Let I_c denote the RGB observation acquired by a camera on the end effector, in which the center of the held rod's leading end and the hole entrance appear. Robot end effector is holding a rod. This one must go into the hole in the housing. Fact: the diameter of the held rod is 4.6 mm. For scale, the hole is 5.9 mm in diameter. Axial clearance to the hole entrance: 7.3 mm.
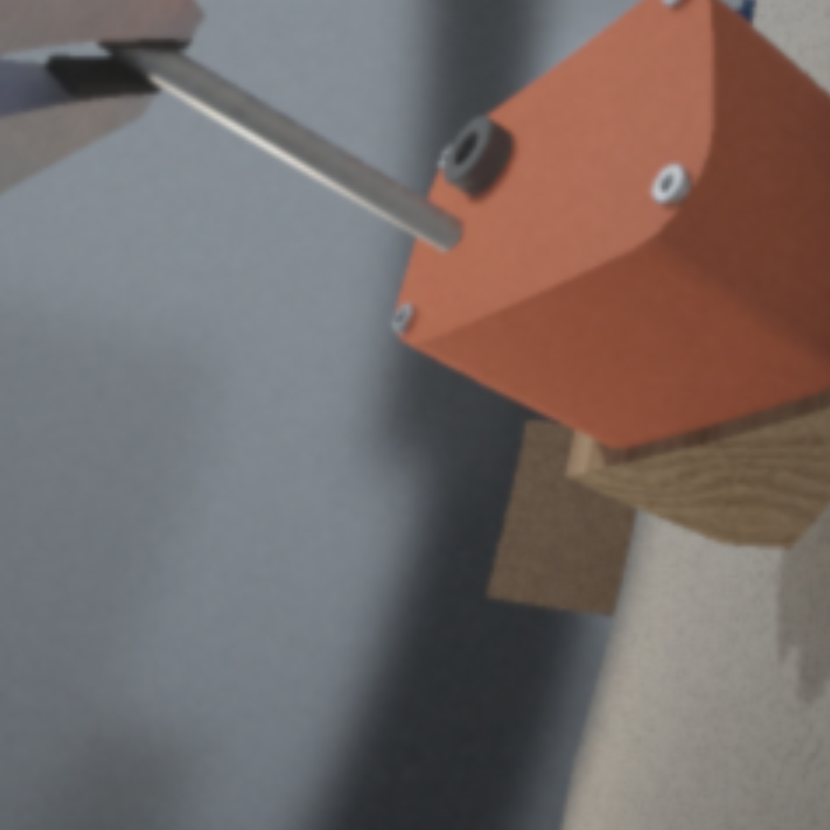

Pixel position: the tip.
(455, 237)
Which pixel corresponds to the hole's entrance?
(465, 148)
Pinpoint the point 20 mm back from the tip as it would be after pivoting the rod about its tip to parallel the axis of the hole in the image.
(324, 158)
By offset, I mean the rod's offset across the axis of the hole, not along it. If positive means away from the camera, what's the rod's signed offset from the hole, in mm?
-30.7 mm
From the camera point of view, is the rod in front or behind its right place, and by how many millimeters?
In front, 30.7 mm
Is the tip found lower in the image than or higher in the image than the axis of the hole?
Lower
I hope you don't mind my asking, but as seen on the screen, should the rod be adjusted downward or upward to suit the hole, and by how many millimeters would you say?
Upward, 11.3 mm
